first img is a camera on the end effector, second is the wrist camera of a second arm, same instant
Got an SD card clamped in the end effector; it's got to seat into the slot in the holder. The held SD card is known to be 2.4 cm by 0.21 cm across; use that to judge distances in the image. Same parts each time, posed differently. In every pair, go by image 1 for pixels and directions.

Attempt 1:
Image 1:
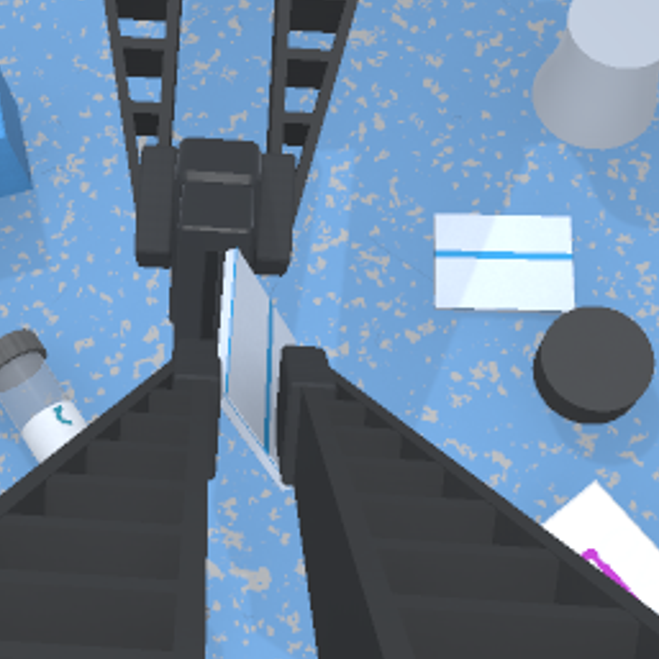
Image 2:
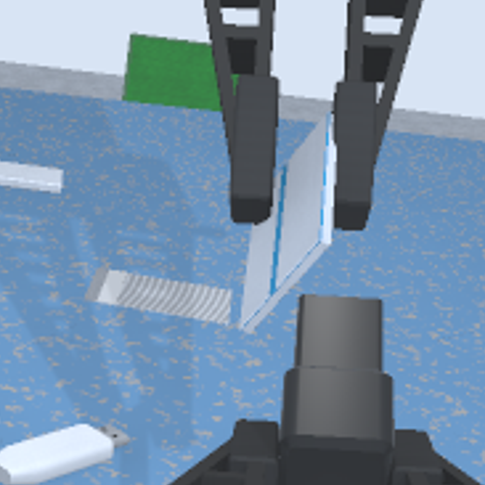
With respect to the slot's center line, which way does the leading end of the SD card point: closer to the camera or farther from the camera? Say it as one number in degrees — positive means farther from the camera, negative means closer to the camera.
-5

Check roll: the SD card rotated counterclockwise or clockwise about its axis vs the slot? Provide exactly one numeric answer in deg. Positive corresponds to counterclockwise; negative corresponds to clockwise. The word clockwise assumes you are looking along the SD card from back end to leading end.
29

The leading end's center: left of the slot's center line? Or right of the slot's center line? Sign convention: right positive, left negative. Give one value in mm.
9.1
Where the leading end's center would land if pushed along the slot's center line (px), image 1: [262, 269]
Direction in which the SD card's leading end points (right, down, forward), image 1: [0.06, -0.69, 0.72]

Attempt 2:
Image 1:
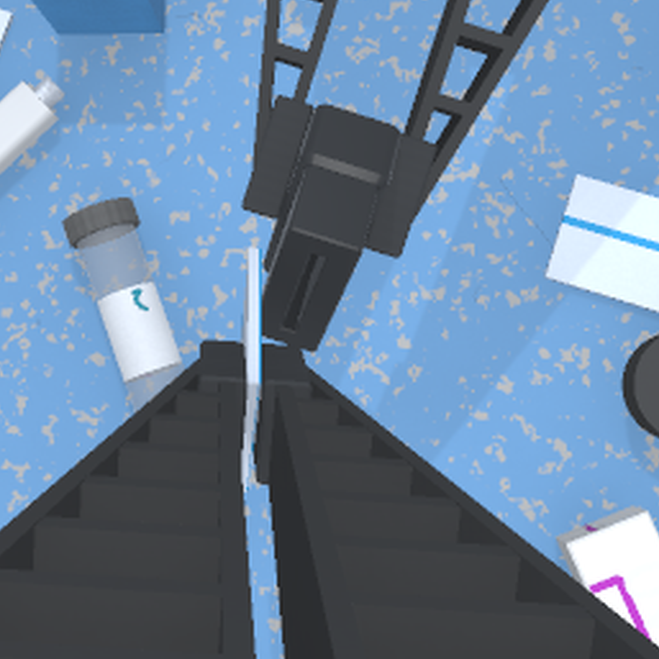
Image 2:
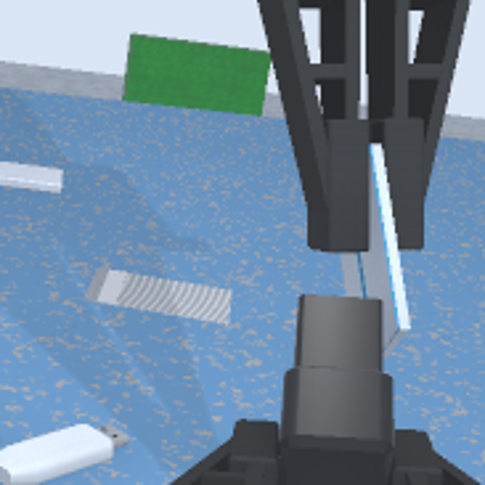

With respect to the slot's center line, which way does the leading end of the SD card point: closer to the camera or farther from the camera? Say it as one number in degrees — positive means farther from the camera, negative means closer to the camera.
18

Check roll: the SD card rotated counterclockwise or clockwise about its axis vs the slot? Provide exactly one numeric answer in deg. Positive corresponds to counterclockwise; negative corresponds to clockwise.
8

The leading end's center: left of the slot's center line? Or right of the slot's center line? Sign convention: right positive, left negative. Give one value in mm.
-8.2
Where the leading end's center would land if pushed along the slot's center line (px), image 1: [255, 285]
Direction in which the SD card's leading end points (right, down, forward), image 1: [0.03, -0.62, 0.78]
